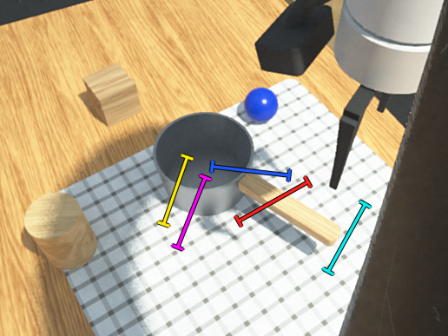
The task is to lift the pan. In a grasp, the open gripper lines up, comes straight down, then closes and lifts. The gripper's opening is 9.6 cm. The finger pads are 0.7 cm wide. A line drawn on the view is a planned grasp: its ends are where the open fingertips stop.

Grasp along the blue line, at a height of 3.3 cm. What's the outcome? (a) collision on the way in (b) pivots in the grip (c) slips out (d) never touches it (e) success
e
